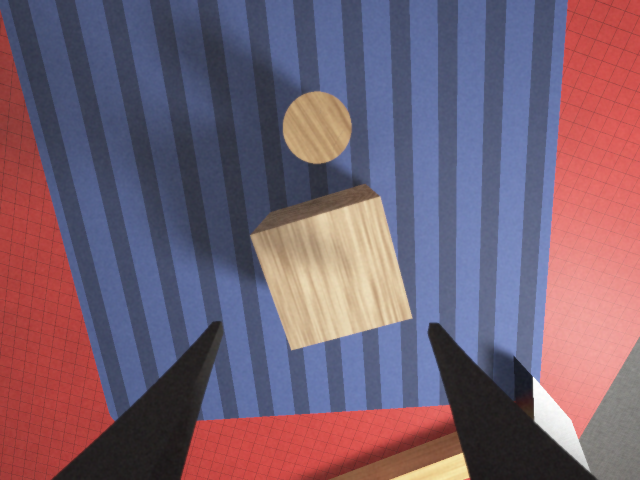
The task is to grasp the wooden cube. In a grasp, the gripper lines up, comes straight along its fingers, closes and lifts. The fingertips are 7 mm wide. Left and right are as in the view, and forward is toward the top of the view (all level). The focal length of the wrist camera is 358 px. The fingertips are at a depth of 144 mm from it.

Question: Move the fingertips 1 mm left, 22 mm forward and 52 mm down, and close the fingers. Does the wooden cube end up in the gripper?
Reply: Yes
